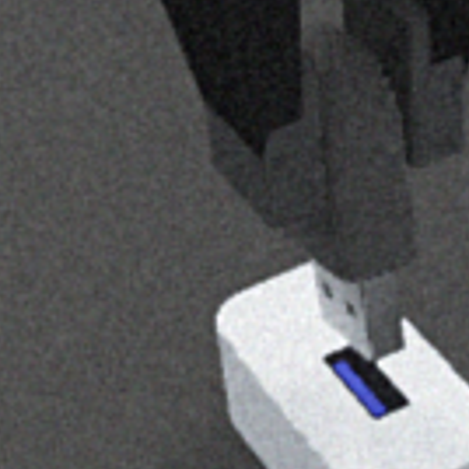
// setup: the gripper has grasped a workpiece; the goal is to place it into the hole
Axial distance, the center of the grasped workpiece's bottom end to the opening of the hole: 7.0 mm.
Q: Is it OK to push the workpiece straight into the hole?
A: No. Tilt the workpiece's upper end 4.7° right and 10.7° towards the camera, pivoting on its tip. Then slide it straight in.
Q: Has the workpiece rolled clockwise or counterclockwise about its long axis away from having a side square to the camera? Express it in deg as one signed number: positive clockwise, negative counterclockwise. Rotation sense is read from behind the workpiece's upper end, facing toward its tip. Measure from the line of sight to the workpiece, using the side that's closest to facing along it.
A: -25.0
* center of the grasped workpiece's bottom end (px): [363, 335]
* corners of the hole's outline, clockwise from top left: [319, 357], [356, 340], [413, 403], [375, 422]
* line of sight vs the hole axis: 45.0°
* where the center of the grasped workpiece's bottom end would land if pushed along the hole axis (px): [366, 378]
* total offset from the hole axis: 0 mm
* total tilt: 11.7°
